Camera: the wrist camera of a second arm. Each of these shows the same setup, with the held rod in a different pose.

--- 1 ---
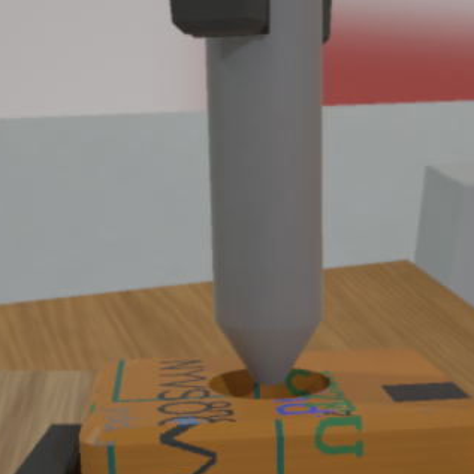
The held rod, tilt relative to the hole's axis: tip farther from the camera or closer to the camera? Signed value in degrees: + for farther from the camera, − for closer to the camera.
0
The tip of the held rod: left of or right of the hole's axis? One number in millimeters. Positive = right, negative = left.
0.0
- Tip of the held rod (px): [269, 381]

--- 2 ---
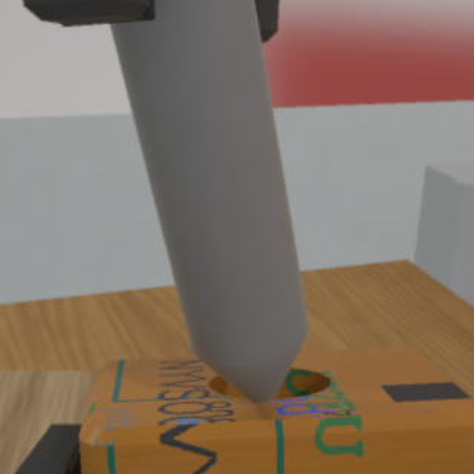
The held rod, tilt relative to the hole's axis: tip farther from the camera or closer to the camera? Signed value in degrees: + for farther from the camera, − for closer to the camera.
17
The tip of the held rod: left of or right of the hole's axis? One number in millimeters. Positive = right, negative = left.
-1.1
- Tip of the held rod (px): [262, 394]

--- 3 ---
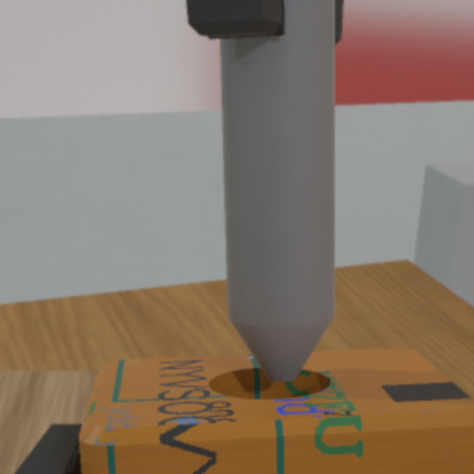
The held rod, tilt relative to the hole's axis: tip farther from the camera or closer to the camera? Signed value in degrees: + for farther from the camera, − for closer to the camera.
0
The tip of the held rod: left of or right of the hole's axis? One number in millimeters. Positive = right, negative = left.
1.9
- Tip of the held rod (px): [282, 377]

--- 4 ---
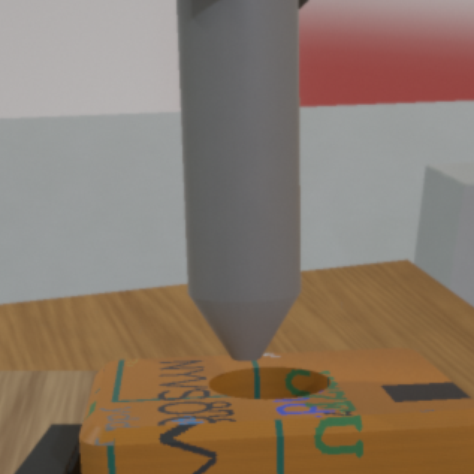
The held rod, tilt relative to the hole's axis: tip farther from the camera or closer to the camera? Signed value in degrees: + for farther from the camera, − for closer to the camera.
0
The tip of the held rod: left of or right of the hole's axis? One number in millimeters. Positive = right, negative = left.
-3.4
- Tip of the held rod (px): [246, 357]

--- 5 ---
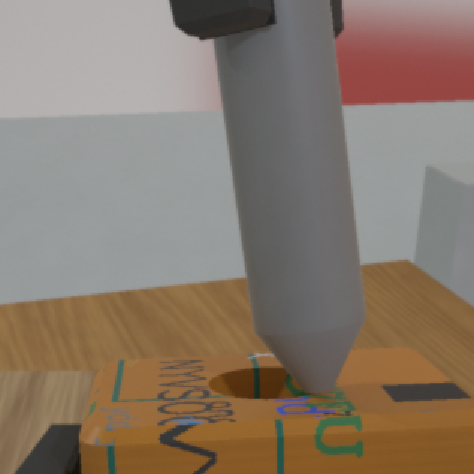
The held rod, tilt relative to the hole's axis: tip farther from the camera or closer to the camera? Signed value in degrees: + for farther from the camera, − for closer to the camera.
-3
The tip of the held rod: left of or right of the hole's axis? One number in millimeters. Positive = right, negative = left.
7.3
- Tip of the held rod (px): [318, 389]

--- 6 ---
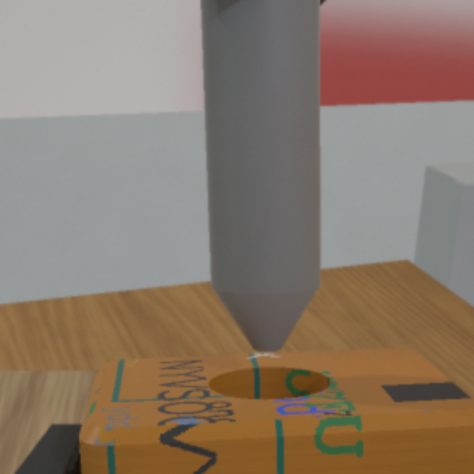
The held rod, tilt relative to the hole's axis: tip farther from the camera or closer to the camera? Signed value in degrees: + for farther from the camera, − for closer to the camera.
0
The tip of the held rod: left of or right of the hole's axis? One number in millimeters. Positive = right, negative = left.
-0.3
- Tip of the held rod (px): [267, 348]

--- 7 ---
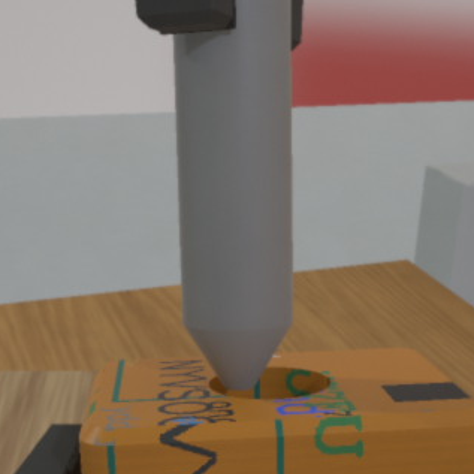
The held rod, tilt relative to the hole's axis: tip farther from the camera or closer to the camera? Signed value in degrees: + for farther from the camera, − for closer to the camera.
-3
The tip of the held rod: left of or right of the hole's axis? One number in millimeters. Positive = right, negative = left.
-4.6
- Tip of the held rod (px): [239, 387]

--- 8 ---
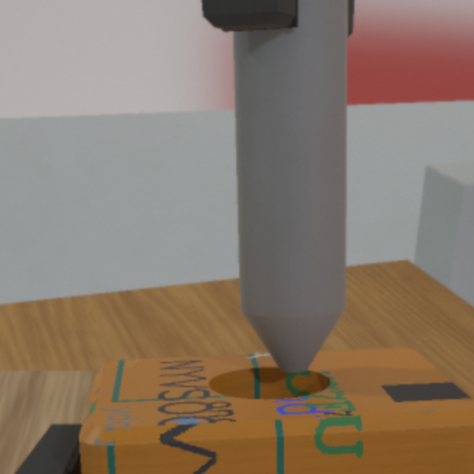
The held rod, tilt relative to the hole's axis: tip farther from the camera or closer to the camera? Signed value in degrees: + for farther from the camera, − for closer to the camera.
0
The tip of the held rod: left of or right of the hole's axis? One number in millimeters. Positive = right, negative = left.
3.7
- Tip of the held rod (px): [293, 368]
